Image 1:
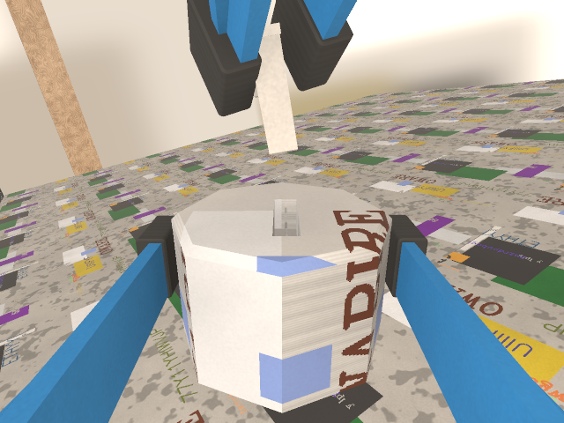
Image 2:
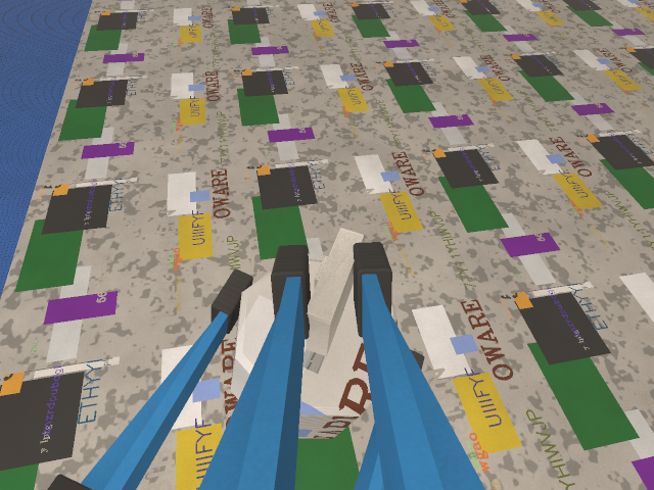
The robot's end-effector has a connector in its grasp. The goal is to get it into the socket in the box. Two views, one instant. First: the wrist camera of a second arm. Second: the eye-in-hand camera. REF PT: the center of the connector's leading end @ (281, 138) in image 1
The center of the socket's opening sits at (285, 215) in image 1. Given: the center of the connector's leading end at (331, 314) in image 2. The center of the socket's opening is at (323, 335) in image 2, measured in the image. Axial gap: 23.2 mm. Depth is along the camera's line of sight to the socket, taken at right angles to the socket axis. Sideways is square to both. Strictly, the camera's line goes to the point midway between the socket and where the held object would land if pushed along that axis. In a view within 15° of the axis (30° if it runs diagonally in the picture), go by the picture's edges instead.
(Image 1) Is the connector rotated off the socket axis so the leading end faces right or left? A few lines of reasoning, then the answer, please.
Leading end at (281, 138)
20 mm back along its center line: (267, 58)
If it were straight, that would be at (281, 57)
The difference has a component of 13.7 px left
At about 4.08 px/mm, that's 13.7 / 4.08 = 3.4 mm
Its tail end leans asin(3.4 / 20) = 10° that way, so its leading end points right
Answer: right
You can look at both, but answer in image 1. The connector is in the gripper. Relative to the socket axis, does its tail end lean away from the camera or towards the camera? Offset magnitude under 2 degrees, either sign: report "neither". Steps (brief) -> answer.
If it were straight, the connector would be seen about 80° from end-on
It's seen about 77° from end-on
Its tail end leans 80 - 77 = 3° towards the camera, so its leading end points away from the camera
Answer: towards
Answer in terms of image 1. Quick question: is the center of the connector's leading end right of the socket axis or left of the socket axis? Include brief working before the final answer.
Leading end at (281, 138), socket at (285, 215)
Gap along the axis ≈ 23.2 mm
Pushed straight in, it lands at (281, 219)
Its miss has a component of 4.3 px left
Scale that way ≈ 3.42 px/mm
Offset = 4.3 / 3.42 = 1.3 mm
Answer: left
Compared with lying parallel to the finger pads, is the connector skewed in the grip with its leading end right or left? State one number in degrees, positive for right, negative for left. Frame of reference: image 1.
-4
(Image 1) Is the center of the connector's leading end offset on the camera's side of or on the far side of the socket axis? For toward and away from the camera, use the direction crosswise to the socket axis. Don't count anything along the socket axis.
camera's side
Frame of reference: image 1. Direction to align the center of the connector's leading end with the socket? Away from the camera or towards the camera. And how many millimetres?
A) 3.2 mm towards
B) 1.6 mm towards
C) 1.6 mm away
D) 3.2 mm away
D
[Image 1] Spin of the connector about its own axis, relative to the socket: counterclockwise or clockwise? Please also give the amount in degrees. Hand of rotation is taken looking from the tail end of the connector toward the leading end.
2 degrees counterclockwise
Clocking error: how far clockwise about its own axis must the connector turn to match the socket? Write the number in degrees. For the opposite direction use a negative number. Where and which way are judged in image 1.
2
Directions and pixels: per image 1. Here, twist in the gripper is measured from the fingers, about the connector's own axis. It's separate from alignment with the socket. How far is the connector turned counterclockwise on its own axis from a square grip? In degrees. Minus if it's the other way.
-21
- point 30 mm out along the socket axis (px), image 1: (286, 111)
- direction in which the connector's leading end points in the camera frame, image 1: [0.17, 0.90, 0.40]
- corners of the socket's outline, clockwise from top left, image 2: (327, 300), (344, 308), (317, 374), (298, 365)
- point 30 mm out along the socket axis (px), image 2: (343, 298)
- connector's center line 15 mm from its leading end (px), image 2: (333, 291)
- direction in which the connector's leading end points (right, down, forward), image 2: [-0.04, 0.58, 0.82]
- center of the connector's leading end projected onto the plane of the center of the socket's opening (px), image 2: (316, 341)
